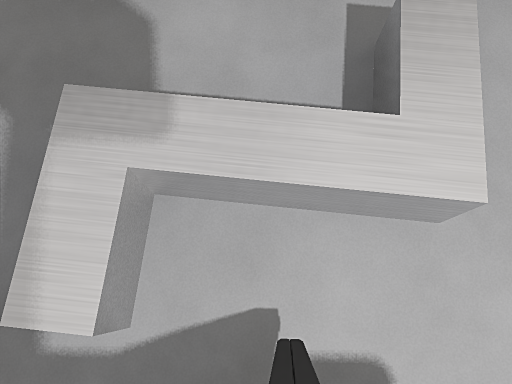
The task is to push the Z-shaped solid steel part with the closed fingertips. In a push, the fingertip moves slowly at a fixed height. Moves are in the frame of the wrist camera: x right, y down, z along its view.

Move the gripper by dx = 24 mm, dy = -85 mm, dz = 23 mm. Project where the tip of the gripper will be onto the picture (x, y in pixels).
(348, 89)

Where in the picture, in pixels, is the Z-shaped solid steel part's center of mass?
(265, 158)

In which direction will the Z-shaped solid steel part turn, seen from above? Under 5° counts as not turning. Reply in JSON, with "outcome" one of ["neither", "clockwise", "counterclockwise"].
{"outcome": "counterclockwise"}

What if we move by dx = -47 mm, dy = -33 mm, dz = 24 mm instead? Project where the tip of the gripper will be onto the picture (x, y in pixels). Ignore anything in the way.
(156, 227)

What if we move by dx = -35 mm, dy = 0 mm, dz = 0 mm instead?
(175, 342)
